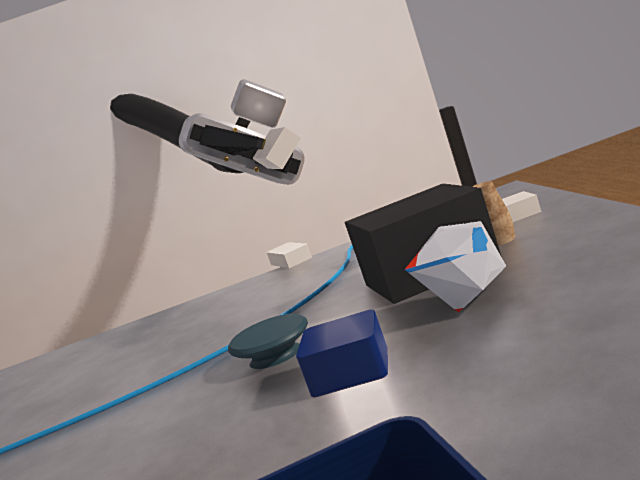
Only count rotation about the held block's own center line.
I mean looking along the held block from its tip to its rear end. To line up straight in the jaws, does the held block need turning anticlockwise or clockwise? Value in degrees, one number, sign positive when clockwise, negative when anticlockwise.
-14
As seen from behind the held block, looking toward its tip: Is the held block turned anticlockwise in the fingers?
yes
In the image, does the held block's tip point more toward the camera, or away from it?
toward
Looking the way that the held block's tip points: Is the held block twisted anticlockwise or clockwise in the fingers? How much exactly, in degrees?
anticlockwise, 14 degrees
